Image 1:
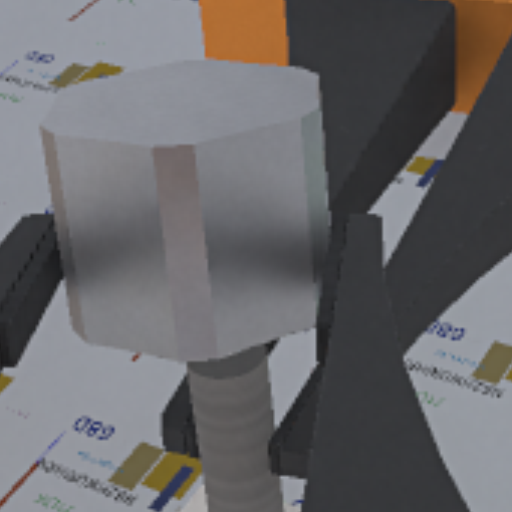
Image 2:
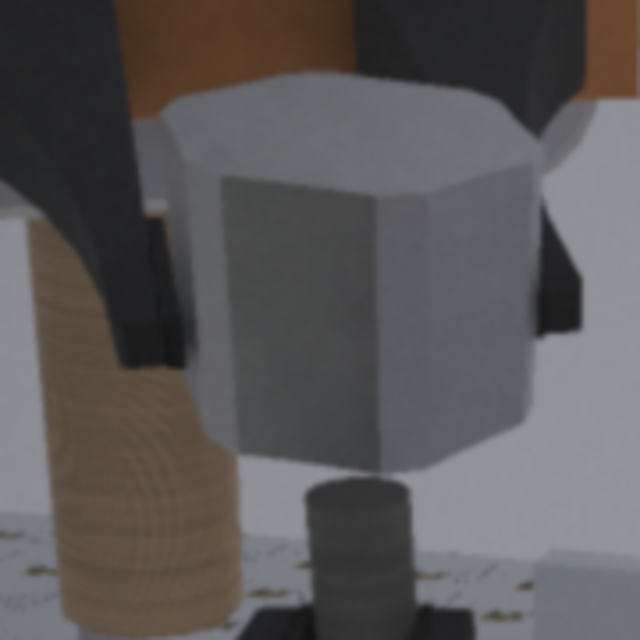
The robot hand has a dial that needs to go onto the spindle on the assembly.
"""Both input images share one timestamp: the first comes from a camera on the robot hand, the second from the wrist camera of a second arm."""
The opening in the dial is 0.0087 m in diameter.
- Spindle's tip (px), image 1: (226, 353)
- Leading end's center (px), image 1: (208, 299)
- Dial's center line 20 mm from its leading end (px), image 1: (186, 107)
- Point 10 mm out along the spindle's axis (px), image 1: (215, 273)
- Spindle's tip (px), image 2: (357, 494)
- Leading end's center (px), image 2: (359, 393)
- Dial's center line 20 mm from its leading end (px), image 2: (353, 140)
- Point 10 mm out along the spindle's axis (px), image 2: (349, 371)
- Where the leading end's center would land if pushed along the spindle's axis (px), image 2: (365, 487)
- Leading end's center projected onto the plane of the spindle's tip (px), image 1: (216, 361)
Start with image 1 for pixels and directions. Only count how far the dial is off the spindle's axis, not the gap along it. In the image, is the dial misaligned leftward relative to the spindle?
Yes
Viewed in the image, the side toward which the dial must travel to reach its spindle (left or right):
Right
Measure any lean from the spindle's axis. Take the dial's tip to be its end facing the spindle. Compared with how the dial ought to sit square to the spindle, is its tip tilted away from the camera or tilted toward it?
Toward it
